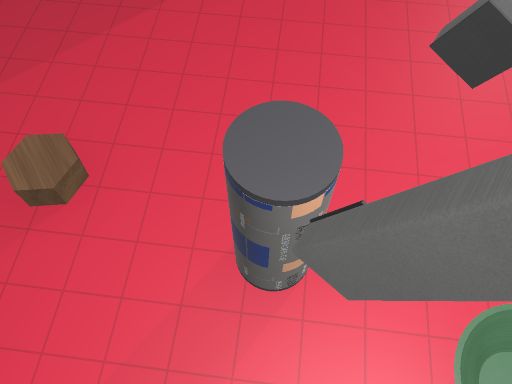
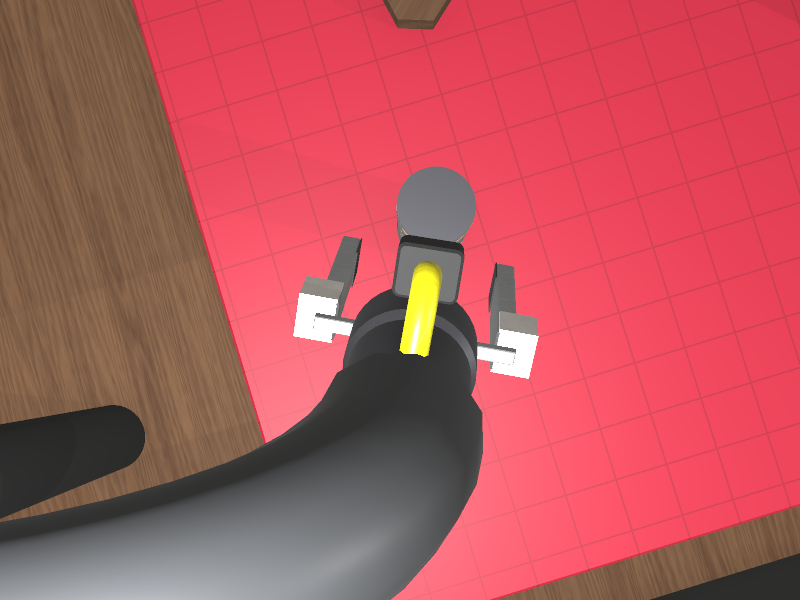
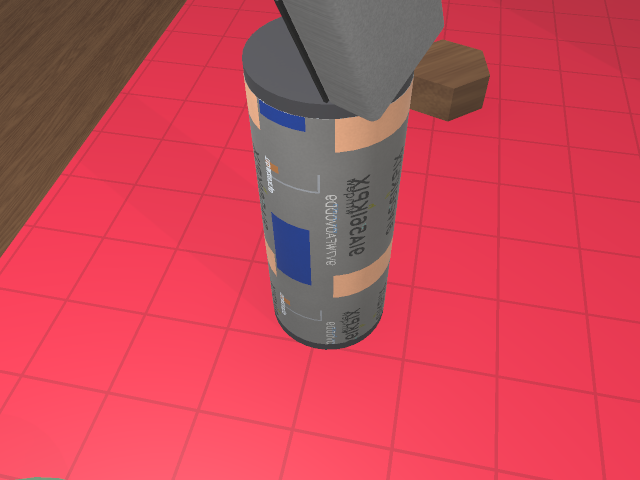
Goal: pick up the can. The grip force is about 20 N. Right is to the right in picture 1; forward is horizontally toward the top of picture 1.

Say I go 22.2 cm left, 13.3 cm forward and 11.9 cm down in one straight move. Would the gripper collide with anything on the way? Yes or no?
No
